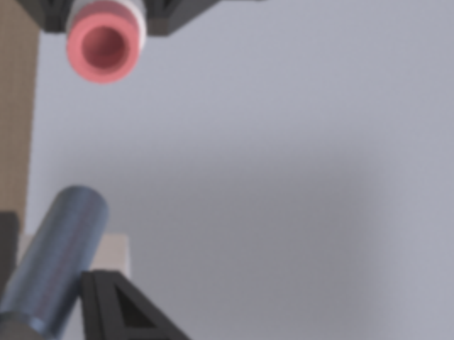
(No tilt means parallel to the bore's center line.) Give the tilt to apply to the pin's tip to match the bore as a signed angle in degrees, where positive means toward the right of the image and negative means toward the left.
-8°
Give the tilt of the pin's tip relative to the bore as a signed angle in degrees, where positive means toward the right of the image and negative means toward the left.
+8°
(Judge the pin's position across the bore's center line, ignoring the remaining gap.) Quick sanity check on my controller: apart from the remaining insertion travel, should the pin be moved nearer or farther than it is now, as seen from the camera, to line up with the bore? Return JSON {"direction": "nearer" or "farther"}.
{"direction": "nearer"}
